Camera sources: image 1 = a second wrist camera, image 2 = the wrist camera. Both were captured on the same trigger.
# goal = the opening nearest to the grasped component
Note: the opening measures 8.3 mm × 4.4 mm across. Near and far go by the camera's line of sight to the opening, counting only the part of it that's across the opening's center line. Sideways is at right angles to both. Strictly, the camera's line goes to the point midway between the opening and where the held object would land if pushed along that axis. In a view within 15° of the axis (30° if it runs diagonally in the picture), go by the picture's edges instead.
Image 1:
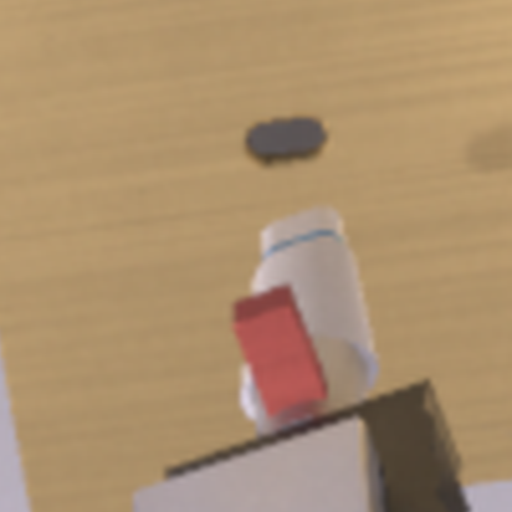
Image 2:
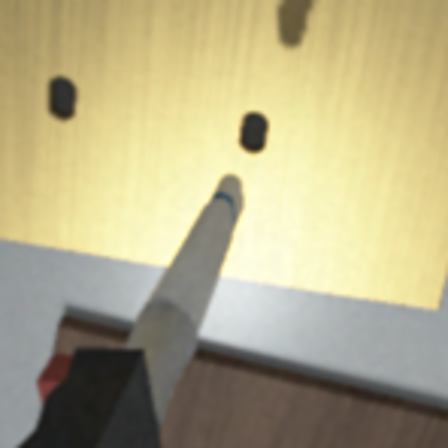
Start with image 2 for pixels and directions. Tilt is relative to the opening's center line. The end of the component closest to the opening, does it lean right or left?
It leans right.
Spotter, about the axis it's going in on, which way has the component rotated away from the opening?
Counterclockwise
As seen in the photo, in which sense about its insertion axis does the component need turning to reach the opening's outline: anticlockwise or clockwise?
clockwise
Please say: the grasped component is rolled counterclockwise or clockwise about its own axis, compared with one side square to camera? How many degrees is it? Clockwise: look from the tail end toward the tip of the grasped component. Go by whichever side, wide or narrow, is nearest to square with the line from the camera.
27 degrees counterclockwise
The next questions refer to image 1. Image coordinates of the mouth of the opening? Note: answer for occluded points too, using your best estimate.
x=286, y=141
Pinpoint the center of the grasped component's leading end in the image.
x=303, y=231
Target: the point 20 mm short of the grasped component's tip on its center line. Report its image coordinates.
x=306, y=313
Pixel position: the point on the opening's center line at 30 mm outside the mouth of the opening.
x=290, y=257
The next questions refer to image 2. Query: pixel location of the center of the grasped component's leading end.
x=232, y=192
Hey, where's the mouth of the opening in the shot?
x=253, y=133
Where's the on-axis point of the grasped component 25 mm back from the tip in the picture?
x=188, y=286
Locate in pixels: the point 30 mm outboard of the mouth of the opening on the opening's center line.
x=218, y=222
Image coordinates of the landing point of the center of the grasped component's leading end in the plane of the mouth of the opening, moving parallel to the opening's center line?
x=258, y=128
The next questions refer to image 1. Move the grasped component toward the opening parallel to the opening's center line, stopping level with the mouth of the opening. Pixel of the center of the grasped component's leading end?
x=299, y=145
